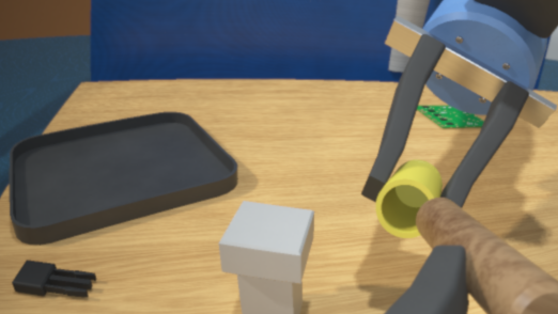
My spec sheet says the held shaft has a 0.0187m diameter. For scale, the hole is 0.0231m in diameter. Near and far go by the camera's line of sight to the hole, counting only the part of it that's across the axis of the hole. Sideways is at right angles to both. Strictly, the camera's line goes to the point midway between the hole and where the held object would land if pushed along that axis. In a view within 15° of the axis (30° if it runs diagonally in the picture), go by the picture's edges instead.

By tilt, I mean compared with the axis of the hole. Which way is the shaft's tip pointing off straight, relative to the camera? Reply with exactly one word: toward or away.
away
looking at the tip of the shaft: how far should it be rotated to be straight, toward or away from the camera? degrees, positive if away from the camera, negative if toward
-8°
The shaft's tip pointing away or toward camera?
away
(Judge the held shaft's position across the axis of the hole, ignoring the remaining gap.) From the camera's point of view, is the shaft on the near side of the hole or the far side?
The near side.
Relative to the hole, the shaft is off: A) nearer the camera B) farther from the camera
A
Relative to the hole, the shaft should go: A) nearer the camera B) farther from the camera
B
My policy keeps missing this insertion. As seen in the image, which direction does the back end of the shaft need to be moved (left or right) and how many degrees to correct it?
Left, 18 degrees
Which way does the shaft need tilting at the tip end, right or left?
Right
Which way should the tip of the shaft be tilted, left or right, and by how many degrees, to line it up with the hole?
Right, 18 degrees
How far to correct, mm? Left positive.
14 mm
